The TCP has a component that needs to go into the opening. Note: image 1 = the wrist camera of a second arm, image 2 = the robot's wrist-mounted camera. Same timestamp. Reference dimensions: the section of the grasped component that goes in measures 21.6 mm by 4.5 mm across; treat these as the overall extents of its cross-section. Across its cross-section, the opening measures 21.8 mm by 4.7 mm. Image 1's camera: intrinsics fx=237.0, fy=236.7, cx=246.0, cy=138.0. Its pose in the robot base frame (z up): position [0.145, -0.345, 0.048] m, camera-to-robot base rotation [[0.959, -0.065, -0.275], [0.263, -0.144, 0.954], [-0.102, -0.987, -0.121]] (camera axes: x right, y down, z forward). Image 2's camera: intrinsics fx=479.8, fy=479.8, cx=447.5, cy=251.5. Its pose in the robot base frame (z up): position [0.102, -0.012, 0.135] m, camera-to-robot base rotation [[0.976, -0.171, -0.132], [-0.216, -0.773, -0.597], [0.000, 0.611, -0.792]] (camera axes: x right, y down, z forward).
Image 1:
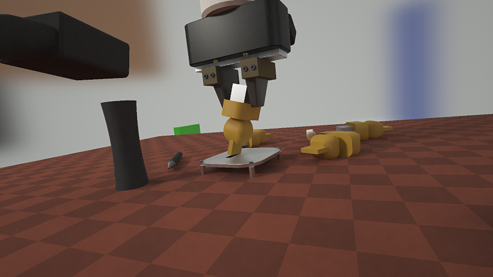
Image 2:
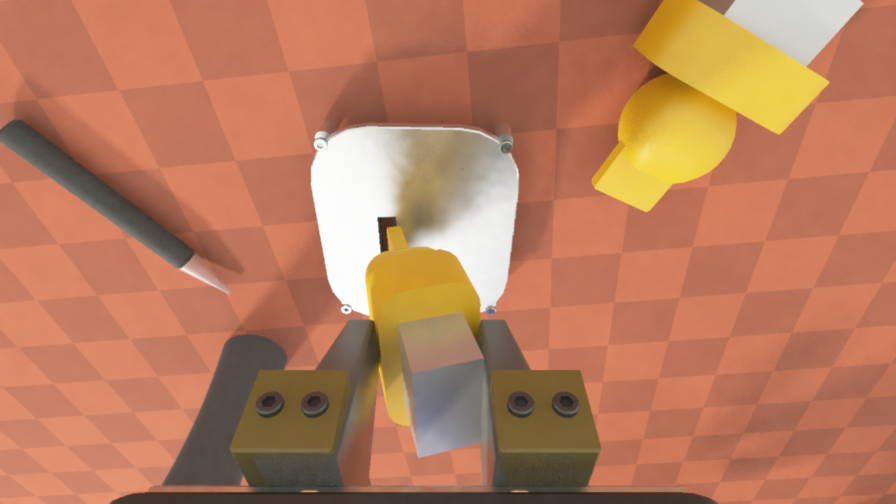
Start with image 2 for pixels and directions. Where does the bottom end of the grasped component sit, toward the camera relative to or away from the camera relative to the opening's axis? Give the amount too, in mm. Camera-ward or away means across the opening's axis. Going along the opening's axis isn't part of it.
away, 1.5 mm
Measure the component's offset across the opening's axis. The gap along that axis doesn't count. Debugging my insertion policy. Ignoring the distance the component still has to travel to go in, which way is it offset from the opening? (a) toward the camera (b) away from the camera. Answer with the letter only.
b
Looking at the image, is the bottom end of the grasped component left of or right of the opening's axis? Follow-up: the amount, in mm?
right, 2.7 mm
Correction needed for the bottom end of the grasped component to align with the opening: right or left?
left
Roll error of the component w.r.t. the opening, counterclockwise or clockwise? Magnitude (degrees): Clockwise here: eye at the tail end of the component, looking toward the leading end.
counterclockwise, 1 degree
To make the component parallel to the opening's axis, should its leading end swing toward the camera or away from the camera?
toward
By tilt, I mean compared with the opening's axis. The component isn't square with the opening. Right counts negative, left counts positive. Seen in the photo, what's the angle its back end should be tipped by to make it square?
14°
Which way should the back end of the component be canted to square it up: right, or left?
It should be canted left.
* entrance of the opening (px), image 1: (233, 155)
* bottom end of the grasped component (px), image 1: (234, 153)
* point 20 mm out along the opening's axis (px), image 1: (231, 137)
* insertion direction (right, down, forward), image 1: [0.10, 0.99, 0.12]
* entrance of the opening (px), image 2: (388, 244)
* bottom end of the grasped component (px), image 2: (395, 252)
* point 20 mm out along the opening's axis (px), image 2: (382, 282)
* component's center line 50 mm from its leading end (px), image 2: (427, 347)
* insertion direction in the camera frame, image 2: [0.00, -0.61, 0.79]
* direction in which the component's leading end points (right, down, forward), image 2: [-0.26, -0.50, 0.82]
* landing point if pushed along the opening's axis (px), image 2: (395, 249)
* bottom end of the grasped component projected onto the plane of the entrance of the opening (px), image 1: (234, 155)
